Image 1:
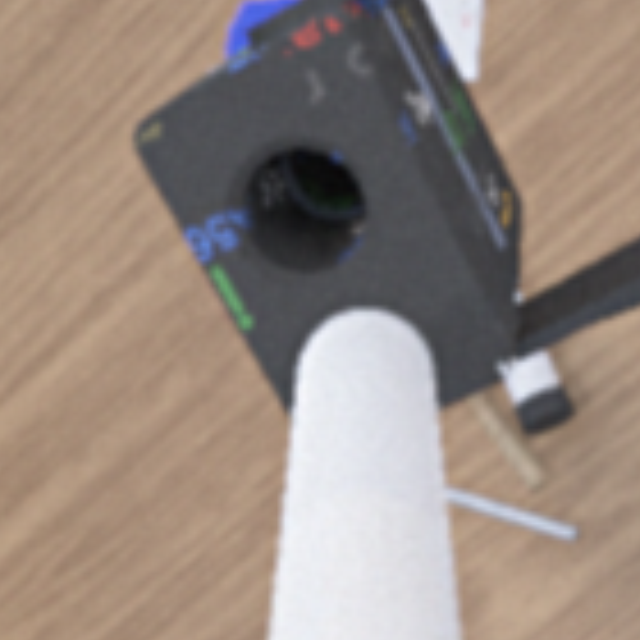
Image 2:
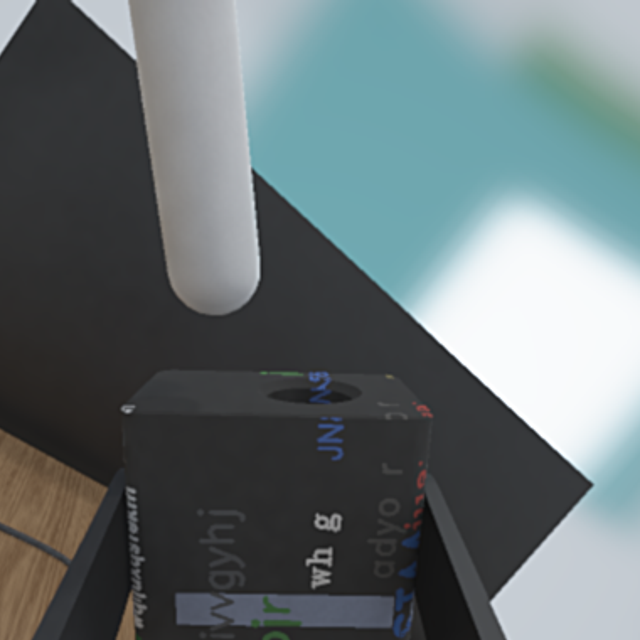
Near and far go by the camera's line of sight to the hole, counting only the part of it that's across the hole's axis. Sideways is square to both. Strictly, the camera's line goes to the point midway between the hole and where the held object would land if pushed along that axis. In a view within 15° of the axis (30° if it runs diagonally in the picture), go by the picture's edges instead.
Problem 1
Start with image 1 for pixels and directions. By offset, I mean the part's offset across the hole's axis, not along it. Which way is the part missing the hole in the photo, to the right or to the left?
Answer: It's missing it to the right.

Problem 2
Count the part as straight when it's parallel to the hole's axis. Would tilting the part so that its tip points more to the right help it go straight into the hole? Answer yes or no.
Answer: yes

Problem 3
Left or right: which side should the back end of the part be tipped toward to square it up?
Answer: Left

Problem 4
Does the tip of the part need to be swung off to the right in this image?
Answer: Yes.

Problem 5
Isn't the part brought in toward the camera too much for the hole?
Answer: No

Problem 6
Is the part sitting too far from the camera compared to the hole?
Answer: Yes
